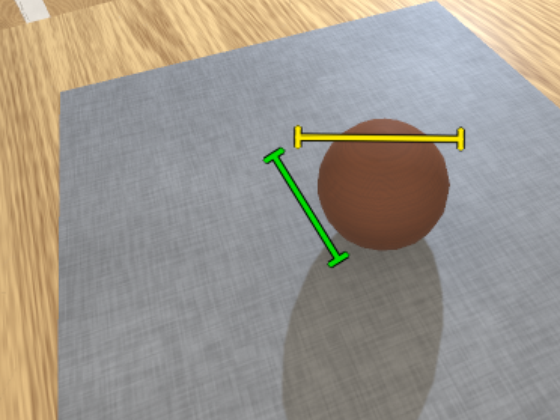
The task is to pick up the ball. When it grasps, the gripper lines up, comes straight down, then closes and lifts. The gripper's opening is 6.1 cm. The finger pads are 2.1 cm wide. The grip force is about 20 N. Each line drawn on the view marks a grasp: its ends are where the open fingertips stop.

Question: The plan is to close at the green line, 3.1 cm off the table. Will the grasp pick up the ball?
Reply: No
